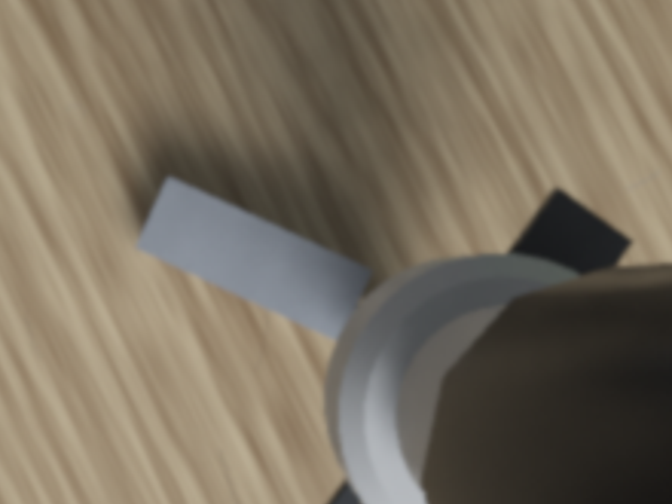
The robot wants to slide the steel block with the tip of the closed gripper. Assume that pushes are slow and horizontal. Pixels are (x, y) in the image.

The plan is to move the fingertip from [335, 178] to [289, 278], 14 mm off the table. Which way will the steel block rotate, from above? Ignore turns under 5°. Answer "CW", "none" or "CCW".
CW
